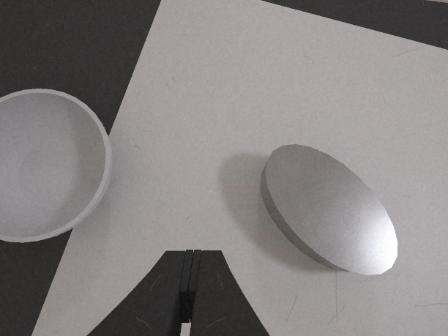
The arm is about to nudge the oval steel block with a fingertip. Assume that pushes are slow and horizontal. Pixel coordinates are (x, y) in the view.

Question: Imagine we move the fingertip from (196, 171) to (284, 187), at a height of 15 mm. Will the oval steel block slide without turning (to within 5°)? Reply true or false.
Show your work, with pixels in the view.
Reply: In the view, it goes mostly right.
The center of mass is at (321, 211).
The push's line passes above the center of mass.
Pushing right, above the center of mass, turns it clockwise.
Answer: false
